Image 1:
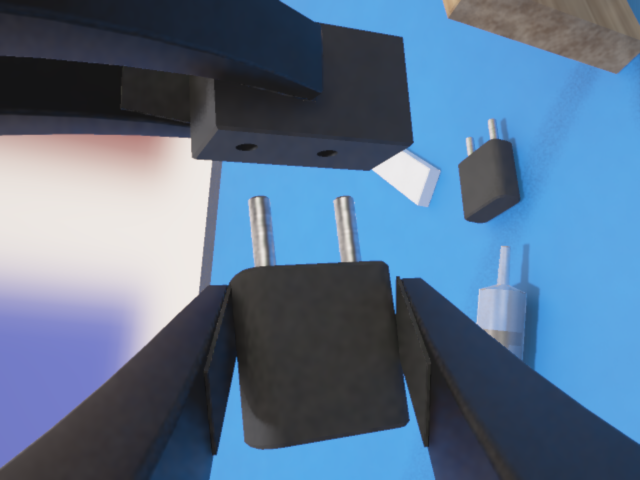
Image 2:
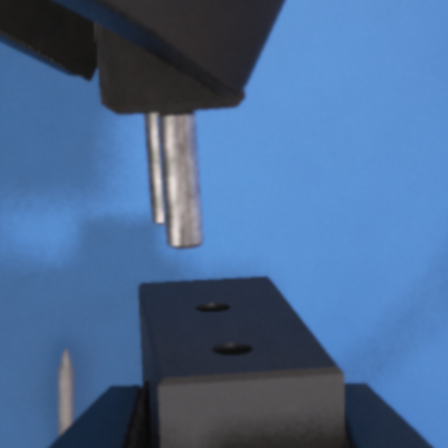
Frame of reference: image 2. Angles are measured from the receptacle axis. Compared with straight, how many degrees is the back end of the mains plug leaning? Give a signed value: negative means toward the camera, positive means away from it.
+2°

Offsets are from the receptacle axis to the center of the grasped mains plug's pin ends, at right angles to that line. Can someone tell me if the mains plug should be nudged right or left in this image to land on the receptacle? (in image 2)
It should be nudged right.

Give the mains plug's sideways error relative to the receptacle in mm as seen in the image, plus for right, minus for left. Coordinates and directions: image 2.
-5.4 mm

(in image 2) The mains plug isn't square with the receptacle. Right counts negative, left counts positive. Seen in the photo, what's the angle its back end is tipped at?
2°

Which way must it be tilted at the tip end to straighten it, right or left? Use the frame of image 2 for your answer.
left

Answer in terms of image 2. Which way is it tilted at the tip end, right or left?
right
